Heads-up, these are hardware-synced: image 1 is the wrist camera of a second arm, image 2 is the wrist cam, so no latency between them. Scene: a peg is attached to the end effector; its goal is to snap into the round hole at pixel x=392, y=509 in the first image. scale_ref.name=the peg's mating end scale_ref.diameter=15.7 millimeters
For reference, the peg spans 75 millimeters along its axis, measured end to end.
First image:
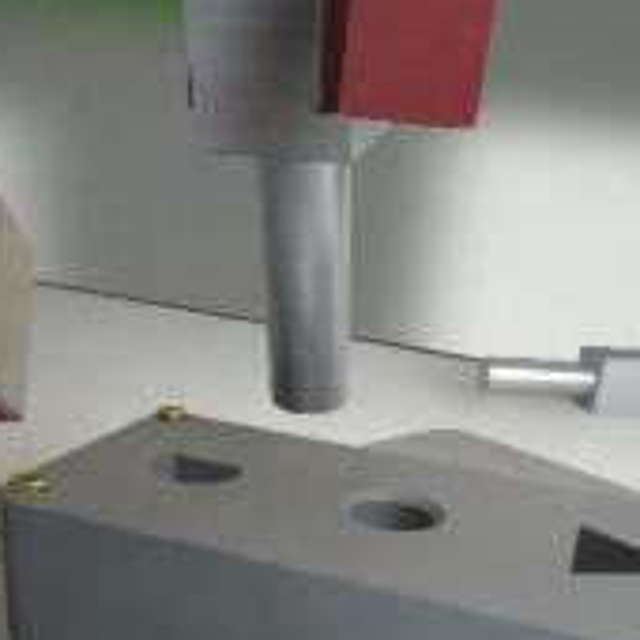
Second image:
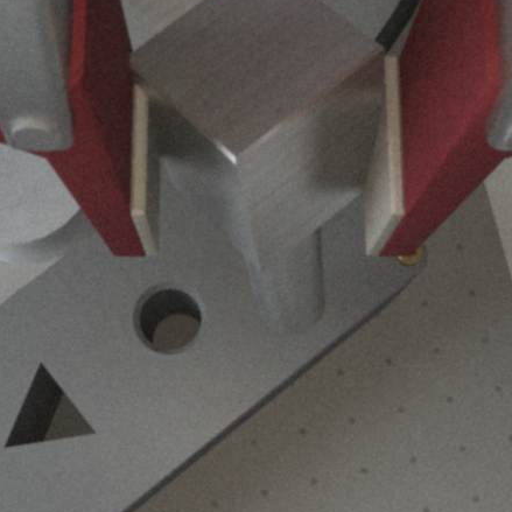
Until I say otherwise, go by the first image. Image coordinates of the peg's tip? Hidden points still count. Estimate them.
[310, 394]
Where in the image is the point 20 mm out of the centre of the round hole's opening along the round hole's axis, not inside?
[406, 399]
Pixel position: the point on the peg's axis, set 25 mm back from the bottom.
[305, 269]
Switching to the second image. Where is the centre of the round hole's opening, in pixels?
[170, 317]
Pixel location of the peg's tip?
[291, 303]
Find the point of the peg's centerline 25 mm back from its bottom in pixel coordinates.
[282, 248]
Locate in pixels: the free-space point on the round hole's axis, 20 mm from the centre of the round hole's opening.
[161, 298]
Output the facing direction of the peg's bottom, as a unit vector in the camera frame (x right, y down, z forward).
[0.16, 0.35, 0.92]
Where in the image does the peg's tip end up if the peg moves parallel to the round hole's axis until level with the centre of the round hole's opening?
[287, 315]
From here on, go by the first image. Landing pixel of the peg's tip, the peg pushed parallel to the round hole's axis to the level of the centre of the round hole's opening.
[305, 455]
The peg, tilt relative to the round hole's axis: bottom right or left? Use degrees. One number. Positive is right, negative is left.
5
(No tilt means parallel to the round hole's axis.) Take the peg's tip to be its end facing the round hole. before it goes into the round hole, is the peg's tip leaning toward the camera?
no
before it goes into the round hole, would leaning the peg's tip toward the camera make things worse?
no
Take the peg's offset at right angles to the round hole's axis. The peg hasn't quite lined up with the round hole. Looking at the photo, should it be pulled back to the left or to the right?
It should be pulled back to the right.
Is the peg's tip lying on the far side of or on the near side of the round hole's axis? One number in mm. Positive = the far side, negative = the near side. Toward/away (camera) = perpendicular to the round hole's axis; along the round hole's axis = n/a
24.0
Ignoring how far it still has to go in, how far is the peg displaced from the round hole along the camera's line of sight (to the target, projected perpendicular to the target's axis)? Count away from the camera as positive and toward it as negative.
+24.0 mm
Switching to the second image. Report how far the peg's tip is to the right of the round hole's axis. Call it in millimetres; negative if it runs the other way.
29.7
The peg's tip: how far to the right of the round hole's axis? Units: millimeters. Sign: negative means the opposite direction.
29.7
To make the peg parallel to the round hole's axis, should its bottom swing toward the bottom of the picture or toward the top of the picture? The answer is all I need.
up
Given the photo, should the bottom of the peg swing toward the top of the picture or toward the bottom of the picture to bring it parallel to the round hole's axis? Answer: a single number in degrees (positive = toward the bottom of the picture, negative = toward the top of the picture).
-13
